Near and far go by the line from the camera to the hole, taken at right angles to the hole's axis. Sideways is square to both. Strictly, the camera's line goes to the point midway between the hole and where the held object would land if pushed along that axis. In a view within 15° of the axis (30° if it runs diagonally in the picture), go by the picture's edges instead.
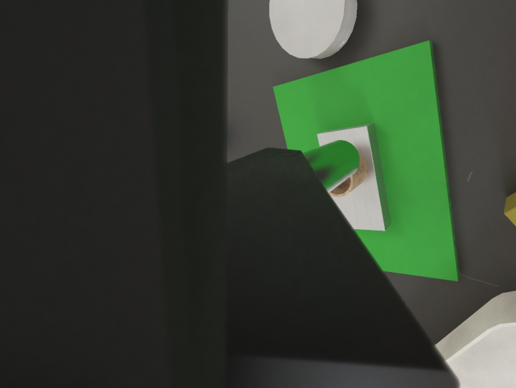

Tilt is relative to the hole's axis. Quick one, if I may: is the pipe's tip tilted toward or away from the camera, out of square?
Away
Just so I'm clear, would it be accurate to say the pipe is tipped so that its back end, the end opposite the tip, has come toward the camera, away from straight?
Yes
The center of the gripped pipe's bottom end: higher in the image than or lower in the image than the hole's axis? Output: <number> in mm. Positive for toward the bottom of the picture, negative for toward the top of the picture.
-9
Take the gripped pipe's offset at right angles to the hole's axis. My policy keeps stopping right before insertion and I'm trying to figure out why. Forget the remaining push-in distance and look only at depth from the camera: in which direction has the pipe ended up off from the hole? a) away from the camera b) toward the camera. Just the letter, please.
b
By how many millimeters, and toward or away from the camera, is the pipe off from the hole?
28 mm toward the camera.
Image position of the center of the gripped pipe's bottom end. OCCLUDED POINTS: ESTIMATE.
(341, 159)
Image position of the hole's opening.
(334, 177)
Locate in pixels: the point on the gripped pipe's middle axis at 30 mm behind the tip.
(323, 169)
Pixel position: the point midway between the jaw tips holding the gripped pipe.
(282, 191)
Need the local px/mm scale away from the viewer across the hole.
1.1
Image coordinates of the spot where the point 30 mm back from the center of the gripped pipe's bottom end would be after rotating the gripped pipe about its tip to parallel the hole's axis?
(315, 172)
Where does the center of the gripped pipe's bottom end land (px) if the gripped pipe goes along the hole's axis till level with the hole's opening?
(356, 151)
